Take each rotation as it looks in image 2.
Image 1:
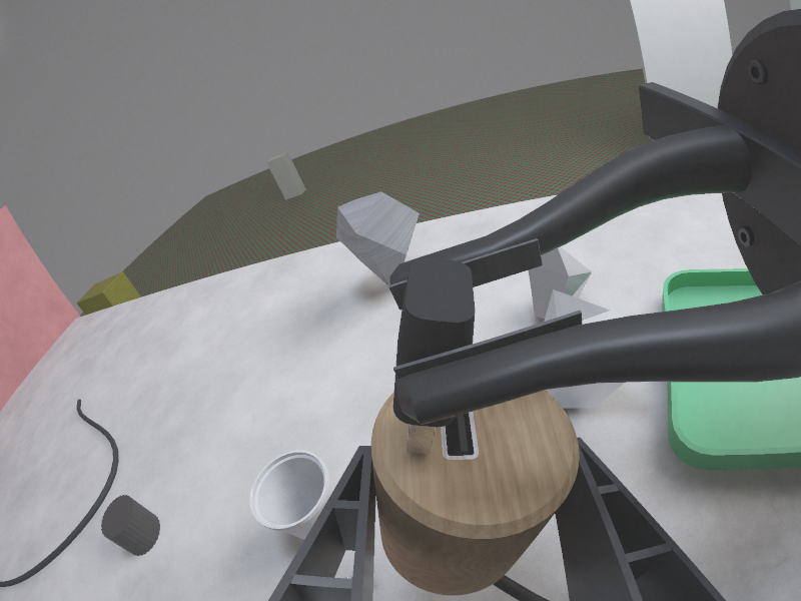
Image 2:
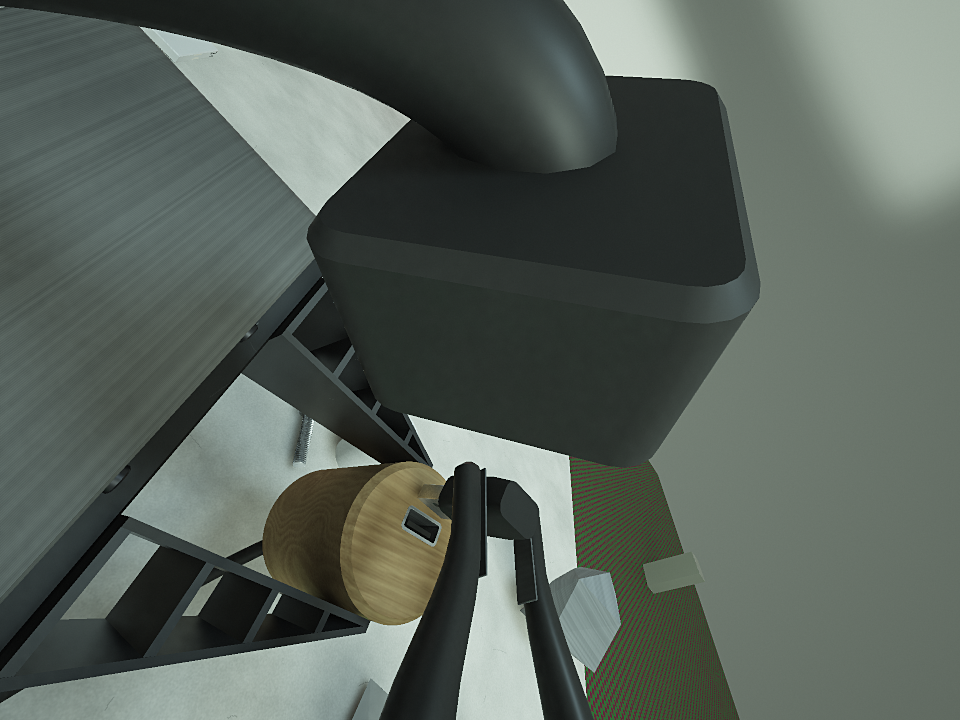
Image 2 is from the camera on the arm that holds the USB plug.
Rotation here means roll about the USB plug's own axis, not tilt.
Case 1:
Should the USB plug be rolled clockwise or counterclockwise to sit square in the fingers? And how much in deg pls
8° counterclockwise

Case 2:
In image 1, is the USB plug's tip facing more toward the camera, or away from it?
Away
